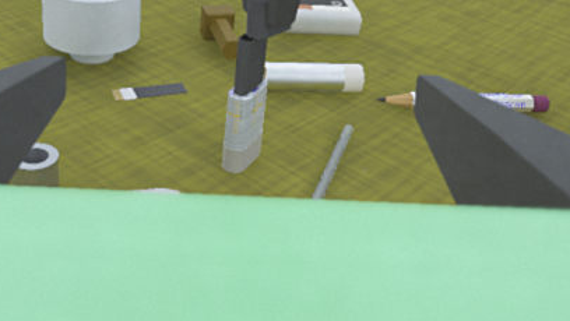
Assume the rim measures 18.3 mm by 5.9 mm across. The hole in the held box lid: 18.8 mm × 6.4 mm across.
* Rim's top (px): [253, 33]
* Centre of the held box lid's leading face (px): [269, 30]
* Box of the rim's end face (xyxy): [238, 25, 268, 42]
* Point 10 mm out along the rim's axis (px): [256, 9]
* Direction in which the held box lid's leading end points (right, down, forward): [-0.06, 0.92, 0.38]
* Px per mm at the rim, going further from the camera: 1.0
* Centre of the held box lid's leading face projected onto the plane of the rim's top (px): [268, 34]
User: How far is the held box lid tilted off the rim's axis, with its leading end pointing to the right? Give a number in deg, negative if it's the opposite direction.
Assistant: 2
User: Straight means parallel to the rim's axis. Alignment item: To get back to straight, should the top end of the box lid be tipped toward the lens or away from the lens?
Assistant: The top end should be tipped 3° toward the lens.
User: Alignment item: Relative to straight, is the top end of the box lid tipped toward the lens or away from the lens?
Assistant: The top end is tipped 3° away from the lens.
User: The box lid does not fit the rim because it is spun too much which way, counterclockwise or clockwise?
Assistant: clockwise
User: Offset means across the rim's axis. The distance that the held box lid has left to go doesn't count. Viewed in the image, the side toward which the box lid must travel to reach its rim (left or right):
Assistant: Left
